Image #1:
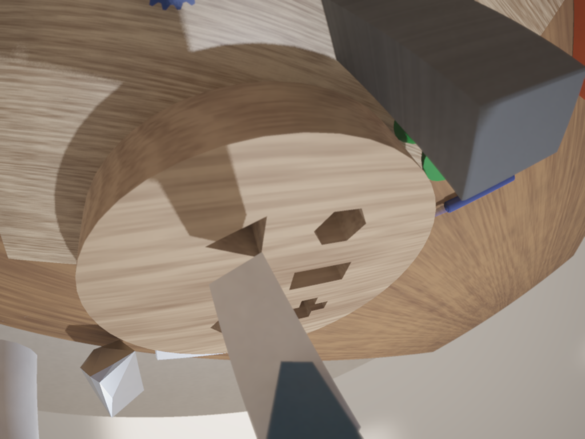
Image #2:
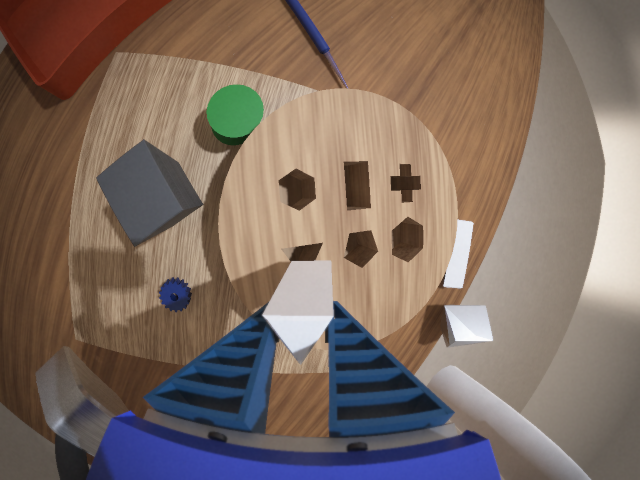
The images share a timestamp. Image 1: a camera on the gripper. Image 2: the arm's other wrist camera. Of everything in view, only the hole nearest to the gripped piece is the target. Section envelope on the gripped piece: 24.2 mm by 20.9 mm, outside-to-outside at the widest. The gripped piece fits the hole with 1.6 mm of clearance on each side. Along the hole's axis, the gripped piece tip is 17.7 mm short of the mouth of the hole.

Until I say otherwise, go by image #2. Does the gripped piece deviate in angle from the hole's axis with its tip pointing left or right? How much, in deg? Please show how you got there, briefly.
Tip at (311, 271)
50 mm back along its center line: (304, 303)
If it were straight, that would be at (345, 301)
The difference has a component of 38.7 px left
At about 2.15 px/mm, that's 38.7 / 2.15 = 18.0 mm
Its rear end leans asin(18.0 / 50) = 21° that way, so its tip points right
Answer: Right, 21 degrees

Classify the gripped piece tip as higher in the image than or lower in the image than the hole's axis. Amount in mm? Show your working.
Tip at (311, 271), hole at (303, 257)
Gap along the axis ≈ 17.7 mm
Pushed straight in, it lands at (304, 264)
Its miss has a component of 6.2 px down in the image
Scale that way ≈ 1.42 px/mm
Offset = 6.2 / 1.42 = 4.4 mm
Answer: Lower, 4.4 mm

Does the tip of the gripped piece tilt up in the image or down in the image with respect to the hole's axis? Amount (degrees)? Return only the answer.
0 degrees

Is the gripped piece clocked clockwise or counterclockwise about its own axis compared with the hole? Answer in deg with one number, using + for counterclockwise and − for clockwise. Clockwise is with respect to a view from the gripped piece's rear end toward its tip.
-3
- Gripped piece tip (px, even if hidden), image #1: (243, 277)
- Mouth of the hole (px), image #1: (244, 241)
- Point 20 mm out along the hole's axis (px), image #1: (255, 281)
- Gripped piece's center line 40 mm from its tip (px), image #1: (275, 354)
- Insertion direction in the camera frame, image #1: [-0.30, -0.75, 0.60]
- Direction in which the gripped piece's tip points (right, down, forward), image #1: [-0.36, -0.46, 0.81]
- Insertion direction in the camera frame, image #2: [-0.34, -0.14, 0.93]
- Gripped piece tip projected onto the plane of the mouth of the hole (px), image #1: (234, 242)

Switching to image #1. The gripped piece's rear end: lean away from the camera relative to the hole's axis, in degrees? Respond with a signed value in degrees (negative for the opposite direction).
-20

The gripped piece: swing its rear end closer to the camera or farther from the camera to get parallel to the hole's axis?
Farther
